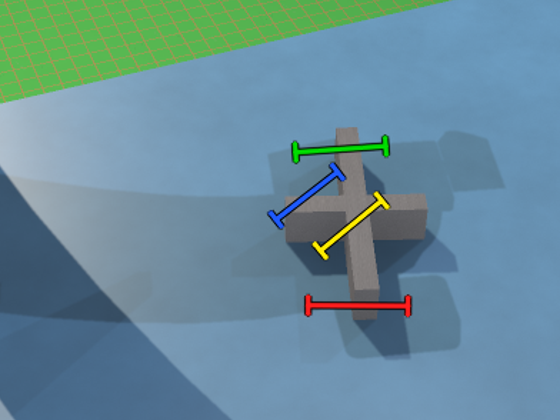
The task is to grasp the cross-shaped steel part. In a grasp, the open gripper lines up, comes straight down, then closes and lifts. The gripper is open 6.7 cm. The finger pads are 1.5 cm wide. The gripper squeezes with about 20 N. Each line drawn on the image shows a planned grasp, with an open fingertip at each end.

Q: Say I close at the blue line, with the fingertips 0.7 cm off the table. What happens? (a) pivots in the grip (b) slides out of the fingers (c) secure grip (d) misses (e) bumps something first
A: e
